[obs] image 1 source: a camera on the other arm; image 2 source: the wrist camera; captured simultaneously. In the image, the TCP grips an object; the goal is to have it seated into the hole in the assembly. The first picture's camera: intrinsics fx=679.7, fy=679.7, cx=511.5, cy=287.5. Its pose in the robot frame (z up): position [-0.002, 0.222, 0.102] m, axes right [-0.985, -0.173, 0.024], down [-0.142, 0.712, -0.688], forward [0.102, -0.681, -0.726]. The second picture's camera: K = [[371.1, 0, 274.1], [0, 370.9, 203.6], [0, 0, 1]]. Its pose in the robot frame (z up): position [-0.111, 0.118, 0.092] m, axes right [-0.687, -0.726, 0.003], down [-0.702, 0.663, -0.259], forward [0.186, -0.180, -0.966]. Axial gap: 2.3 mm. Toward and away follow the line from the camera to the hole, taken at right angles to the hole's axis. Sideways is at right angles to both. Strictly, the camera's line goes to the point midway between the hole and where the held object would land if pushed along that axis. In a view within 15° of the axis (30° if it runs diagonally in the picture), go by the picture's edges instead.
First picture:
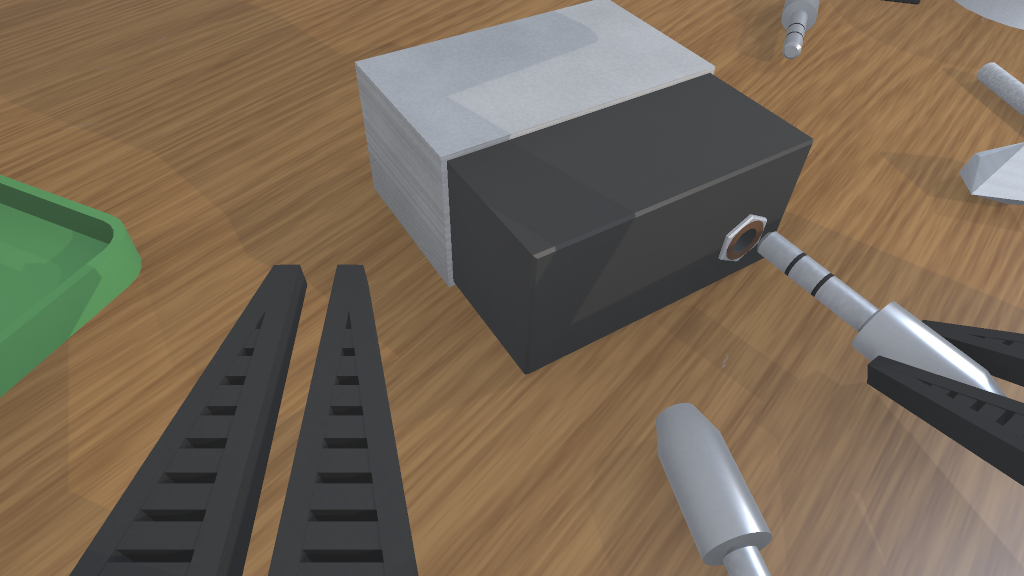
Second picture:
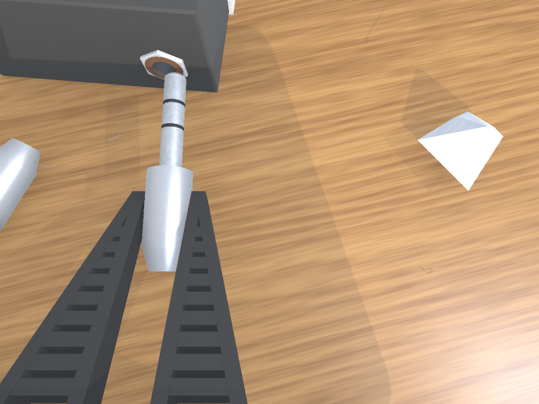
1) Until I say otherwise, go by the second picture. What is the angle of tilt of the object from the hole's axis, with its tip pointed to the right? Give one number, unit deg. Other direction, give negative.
-6

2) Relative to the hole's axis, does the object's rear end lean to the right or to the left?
Right

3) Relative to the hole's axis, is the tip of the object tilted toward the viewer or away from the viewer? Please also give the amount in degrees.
Toward, 2°

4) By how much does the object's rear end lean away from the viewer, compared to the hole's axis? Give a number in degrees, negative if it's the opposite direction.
2

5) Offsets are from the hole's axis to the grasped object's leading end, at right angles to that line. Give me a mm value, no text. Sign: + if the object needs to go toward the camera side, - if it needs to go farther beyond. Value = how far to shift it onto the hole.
-1.6
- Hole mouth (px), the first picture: (745, 240)
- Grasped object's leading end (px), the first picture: (764, 239)
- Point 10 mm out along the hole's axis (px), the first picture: (776, 266)
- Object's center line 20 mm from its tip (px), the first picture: (834, 294)
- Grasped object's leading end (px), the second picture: (175, 76)
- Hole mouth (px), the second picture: (164, 68)
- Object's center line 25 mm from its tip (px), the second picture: (171, 155)
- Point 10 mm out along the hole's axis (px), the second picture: (158, 98)
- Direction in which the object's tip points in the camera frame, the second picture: [0.00, -0.98, 0.19]
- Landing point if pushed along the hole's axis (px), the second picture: (176, 69)
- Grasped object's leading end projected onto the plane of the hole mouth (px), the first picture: (757, 234)
